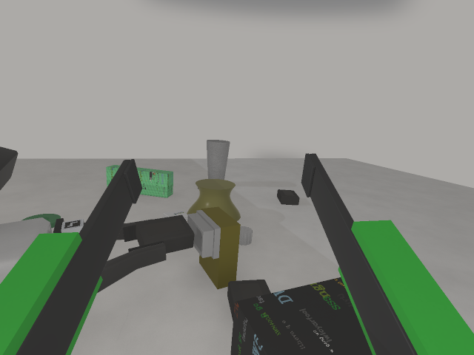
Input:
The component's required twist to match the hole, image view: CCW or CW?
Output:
CCW
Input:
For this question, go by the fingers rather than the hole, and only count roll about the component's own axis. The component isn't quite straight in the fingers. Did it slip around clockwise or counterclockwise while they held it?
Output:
It slipped around clockwise, 8 degrees.
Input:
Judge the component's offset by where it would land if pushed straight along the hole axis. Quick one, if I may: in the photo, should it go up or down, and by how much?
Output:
Down, 5.0 mm
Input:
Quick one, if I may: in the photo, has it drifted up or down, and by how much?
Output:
Up, 5.0 mm
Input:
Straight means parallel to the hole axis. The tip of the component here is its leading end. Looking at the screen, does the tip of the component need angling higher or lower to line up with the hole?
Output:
Lower
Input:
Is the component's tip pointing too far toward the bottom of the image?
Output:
No
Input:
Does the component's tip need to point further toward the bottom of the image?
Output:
Yes
